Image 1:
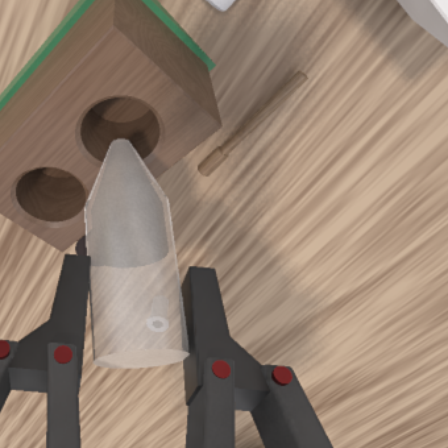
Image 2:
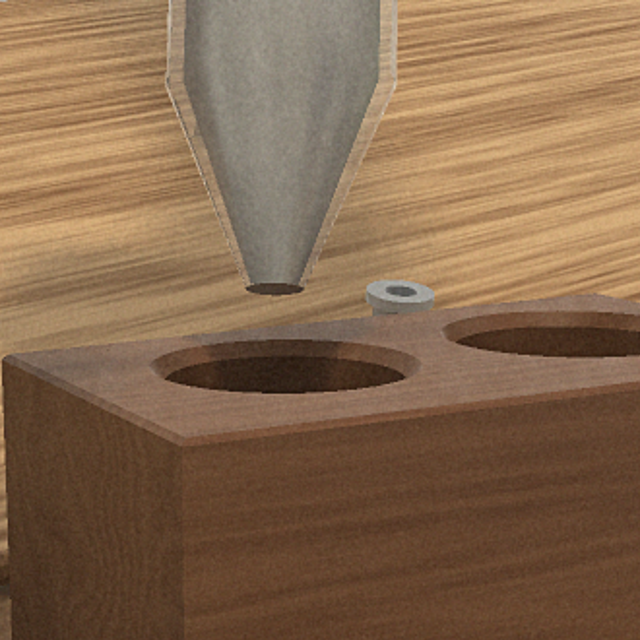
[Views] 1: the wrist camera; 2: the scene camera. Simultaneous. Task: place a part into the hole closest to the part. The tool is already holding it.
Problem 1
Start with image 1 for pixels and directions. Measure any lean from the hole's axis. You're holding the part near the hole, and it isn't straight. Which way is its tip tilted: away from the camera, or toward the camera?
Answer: toward
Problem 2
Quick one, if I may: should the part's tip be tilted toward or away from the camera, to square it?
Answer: Away
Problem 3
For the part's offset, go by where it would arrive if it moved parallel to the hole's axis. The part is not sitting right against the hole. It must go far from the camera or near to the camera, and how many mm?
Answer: Far from the camera, by 2.7 mm.
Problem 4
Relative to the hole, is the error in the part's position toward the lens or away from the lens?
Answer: Toward the lens
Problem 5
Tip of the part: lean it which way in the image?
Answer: Right
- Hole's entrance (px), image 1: (119, 136)
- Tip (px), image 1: (120, 144)
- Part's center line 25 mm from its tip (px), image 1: (127, 211)
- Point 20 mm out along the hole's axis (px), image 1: (118, 170)
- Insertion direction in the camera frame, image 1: [0.05, -0.69, 0.72]
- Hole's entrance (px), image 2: (284, 364)
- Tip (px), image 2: (274, 289)
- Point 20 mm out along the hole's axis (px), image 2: (285, 191)
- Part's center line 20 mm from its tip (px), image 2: (279, 117)
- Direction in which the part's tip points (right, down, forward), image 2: [-0.04, 1.00, -0.09]
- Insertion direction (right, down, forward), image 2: [0.03, 0.96, 0.28]
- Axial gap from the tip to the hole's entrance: 9.2 mm
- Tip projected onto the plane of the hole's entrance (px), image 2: (274, 369)
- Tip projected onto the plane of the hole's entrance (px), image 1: (120, 129)
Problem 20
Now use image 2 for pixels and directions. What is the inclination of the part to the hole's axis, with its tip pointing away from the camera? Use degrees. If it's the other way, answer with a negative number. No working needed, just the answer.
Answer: -22
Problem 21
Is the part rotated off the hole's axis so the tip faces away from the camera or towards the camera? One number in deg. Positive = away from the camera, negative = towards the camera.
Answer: -22
